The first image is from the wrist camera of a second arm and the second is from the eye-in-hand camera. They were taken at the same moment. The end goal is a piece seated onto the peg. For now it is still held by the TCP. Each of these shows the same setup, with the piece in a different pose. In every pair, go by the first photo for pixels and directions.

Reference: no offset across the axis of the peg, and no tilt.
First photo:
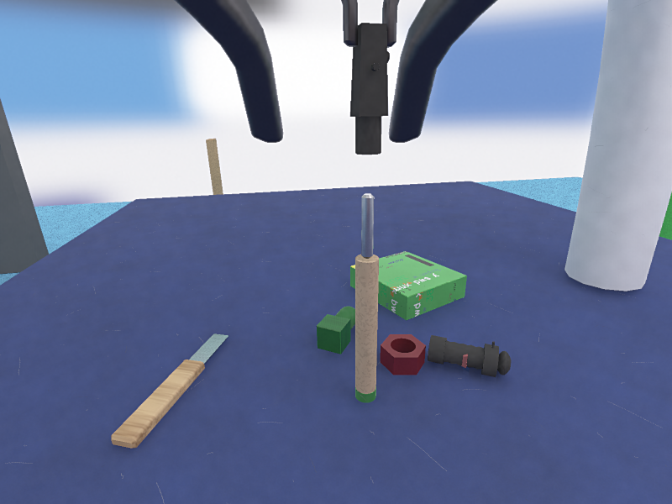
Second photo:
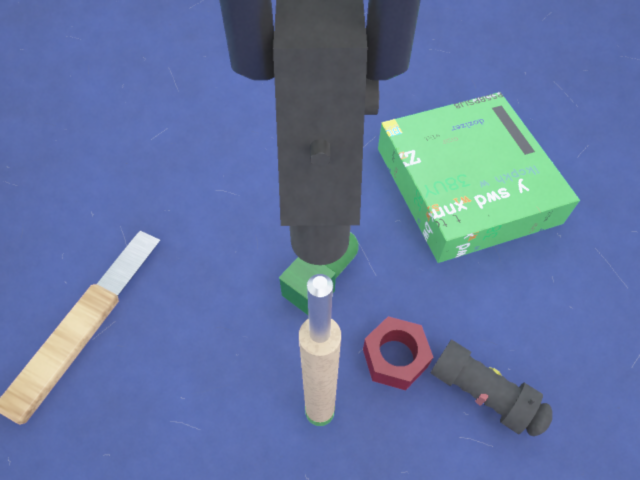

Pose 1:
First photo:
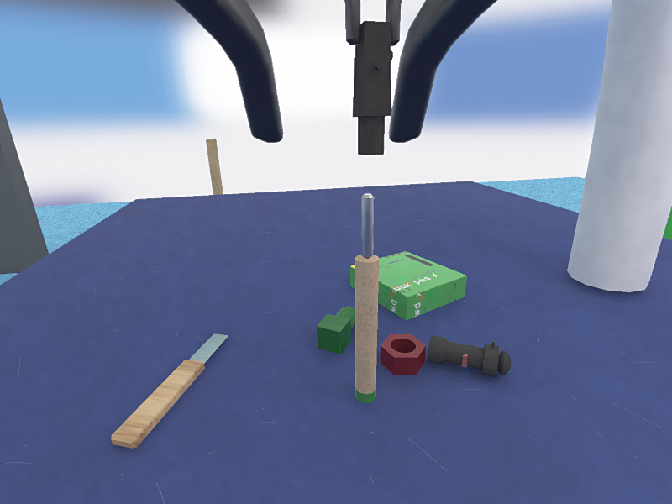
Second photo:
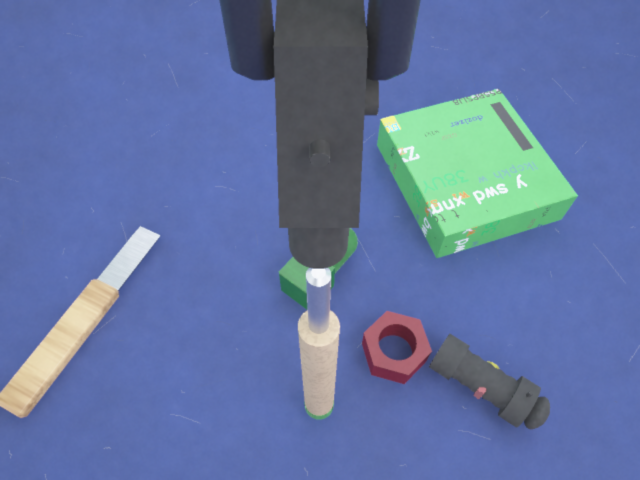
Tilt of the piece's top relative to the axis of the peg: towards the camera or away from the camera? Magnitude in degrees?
Away, 1 degree

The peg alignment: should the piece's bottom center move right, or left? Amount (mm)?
Left, 1 mm
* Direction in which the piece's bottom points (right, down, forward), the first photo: [0.02, 0.95, 0.33]
